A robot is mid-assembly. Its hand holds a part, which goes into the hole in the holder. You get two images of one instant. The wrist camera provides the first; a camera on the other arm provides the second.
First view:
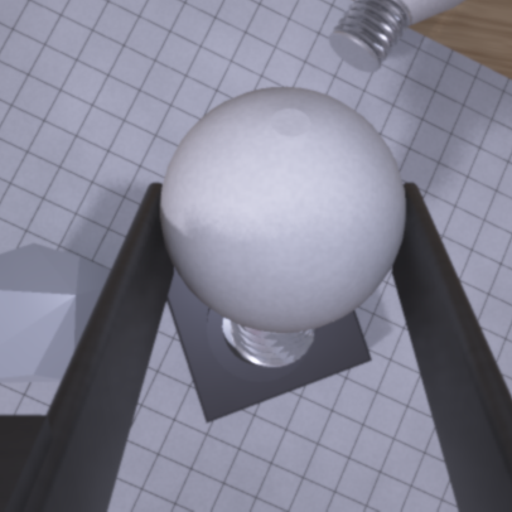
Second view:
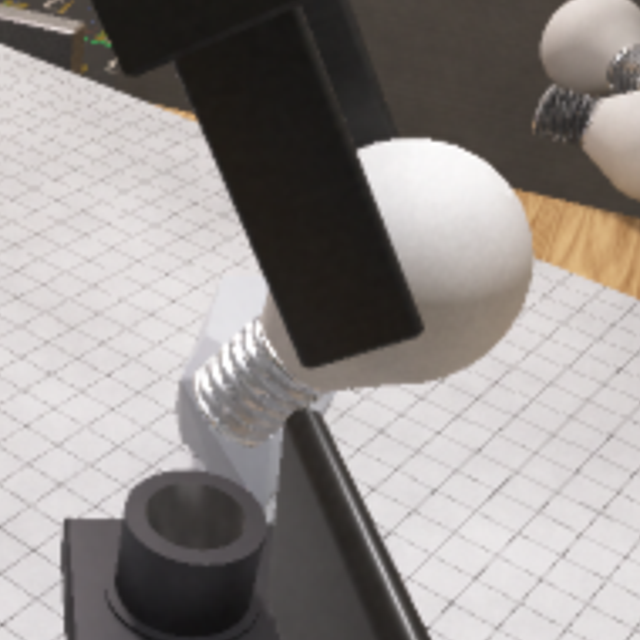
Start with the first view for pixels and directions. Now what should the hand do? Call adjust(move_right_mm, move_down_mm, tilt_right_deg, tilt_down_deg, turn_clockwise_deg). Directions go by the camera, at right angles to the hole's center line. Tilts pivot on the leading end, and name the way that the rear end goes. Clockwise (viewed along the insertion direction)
adjust(-0.2, 2.3, 2, 34, 0)
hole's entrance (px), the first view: [261, 326]
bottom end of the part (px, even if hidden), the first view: [272, 328]
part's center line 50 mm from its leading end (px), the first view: [287, 156]
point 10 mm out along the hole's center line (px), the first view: [264, 331]
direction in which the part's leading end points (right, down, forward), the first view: [-0.06, 0.64, 0.77]
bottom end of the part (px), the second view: [228, 407]
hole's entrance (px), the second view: [195, 515]
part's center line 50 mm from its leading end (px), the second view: [464, 212]
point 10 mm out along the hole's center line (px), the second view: [203, 472]
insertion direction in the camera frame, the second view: [-0.05, 0.79, 0.61]
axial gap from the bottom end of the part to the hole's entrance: 24.8 mm
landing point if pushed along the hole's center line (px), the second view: [207, 518]
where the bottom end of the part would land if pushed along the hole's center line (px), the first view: [261, 316]
